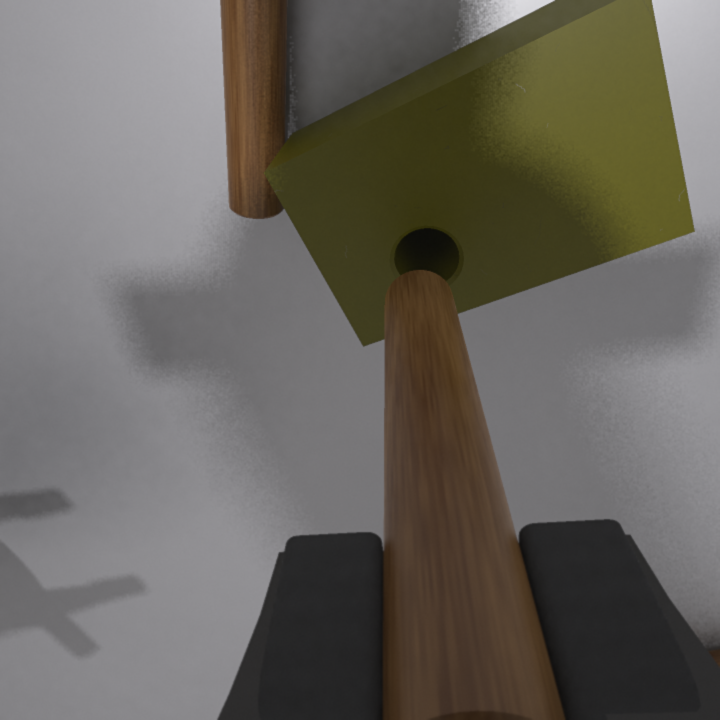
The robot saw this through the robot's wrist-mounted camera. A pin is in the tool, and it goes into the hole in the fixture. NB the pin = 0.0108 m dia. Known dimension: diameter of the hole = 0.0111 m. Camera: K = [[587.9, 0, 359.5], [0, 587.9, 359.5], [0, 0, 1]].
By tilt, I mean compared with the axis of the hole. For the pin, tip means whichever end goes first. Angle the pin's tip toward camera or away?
toward
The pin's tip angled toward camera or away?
away
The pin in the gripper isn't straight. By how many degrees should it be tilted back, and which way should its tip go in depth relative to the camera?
8°, tip toward the camera
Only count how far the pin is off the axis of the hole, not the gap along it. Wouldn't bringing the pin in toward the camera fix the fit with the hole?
Yes
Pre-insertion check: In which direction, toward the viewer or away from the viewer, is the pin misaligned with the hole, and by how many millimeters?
Away from the viewer, 2.1 mm
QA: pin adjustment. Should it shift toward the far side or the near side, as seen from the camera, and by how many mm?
Near side, 2.1 mm
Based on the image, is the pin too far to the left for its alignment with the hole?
Yes
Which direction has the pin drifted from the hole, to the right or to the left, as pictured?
It has drifted to the left.
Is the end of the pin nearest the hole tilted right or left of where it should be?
left
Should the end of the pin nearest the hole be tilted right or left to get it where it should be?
right
